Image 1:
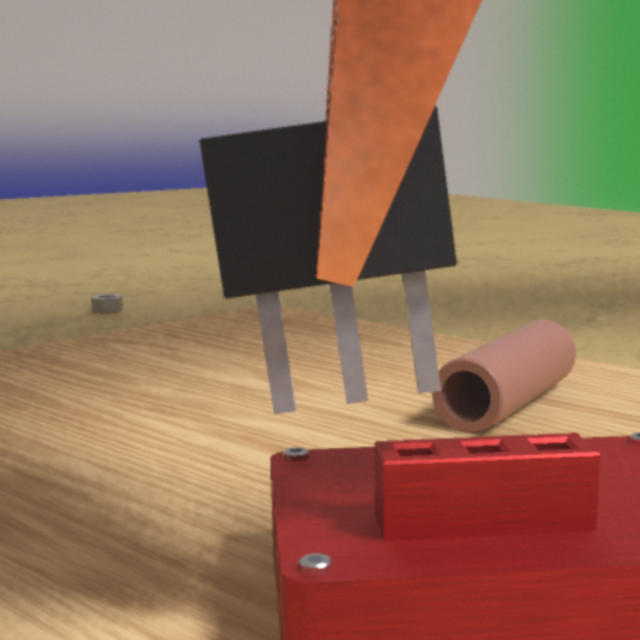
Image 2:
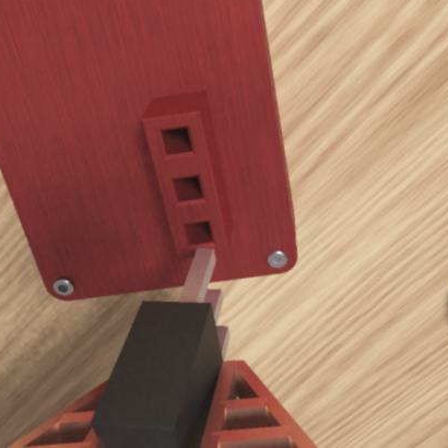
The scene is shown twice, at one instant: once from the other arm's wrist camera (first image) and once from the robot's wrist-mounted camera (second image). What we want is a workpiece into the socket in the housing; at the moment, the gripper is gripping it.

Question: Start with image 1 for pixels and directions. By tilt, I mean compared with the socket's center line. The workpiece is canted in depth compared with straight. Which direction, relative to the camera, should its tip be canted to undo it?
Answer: Away from the camera

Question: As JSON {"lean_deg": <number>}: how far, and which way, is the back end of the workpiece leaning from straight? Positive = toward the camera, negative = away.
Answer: {"lean_deg": -8}

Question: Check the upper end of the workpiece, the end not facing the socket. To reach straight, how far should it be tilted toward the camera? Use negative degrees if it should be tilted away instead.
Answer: 8°

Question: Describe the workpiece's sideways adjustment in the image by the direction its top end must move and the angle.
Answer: Right, 8°

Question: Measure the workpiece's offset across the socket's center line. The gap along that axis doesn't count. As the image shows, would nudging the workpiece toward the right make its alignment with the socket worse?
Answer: No

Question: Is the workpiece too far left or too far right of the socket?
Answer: left

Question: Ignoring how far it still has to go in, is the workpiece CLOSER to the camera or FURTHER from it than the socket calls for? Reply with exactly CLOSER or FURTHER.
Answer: CLOSER

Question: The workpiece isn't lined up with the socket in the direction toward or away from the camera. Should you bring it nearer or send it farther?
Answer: Farther
